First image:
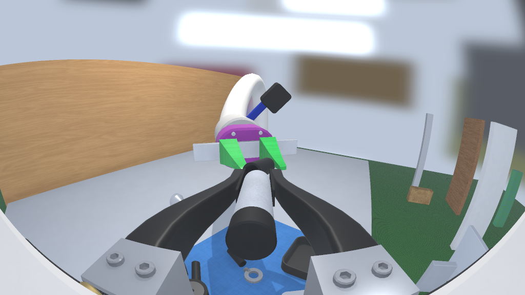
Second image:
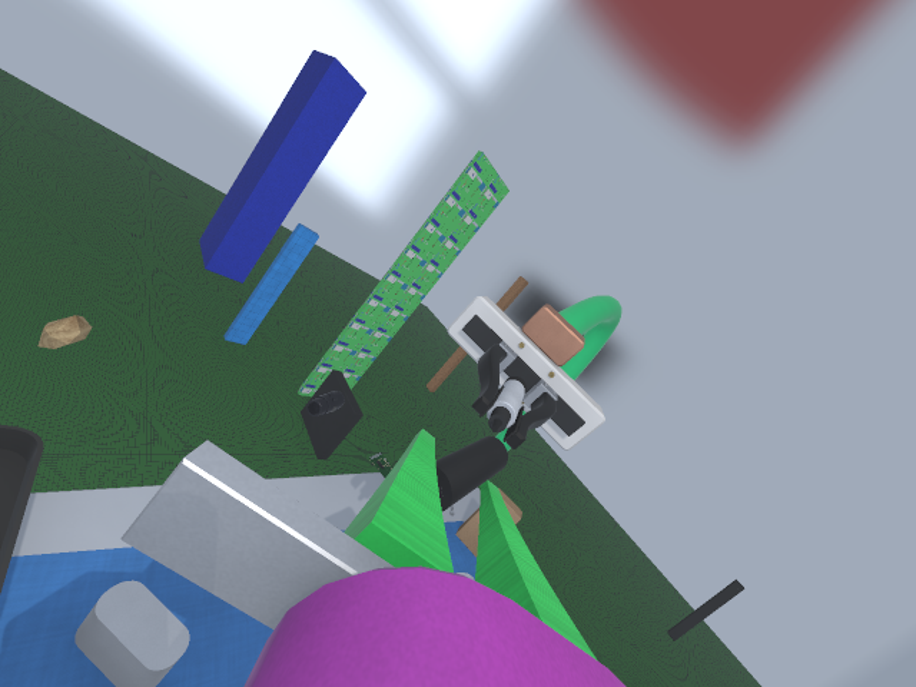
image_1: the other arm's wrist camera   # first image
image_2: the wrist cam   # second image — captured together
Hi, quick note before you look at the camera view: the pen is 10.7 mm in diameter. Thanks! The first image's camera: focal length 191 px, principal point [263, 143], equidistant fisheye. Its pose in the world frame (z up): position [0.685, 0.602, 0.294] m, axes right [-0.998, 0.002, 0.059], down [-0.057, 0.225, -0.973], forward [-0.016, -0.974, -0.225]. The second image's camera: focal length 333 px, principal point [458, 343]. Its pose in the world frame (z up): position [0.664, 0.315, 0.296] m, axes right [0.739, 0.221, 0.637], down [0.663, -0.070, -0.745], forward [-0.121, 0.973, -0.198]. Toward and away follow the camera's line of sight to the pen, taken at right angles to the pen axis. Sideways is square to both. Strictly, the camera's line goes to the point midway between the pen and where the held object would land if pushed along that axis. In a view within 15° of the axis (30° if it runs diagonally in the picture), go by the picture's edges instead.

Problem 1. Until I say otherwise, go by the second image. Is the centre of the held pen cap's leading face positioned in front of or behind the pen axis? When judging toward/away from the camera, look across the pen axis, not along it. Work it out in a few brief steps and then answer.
The second image: leading end at [492, 453], pen at [494, 429]
The first image: leading end at [251, 172], pen at [257, 173]
Let g be the gap along the axis, d the offset away from the second image's camera, and s the offset to the right in the second image
s ≈ 3.8 mm
In the second image it looks 10.2 mm out along the axis: 0.42 g + 0.91 d - 0.02 s = 10.2
In the first image it looks 0.2 mm out along the axis: 0.28 g - 0.93 d + 0.25 s = 0.2
Solving: g = 13.7 mm, d = 4.9 mm
=> Behind
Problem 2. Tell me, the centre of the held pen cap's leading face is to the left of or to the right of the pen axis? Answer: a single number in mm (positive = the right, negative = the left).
3.8
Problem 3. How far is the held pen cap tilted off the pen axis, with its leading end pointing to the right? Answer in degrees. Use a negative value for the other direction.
18
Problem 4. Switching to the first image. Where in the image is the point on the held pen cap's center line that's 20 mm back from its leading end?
[259, 168]
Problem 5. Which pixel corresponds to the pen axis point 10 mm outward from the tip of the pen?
[258, 169]
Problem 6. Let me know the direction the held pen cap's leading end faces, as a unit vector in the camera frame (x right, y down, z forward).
[-0.29, 0.01, -0.96]
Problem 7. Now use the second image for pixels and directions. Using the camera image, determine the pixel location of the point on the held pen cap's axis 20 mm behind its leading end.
[469, 467]
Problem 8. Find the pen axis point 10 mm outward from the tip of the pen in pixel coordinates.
[490, 437]
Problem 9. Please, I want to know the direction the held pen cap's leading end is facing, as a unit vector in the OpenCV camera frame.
[0.55, 0.00, 0.83]
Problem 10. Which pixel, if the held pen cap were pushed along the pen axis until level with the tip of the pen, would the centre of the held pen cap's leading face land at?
[497, 441]
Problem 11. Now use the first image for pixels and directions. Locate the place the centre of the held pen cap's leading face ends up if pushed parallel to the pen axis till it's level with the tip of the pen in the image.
[250, 177]
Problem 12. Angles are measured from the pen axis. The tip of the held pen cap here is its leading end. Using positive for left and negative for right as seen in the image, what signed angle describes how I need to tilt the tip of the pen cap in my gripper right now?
-18°
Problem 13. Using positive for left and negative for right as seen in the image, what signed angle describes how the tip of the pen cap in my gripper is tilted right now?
18°
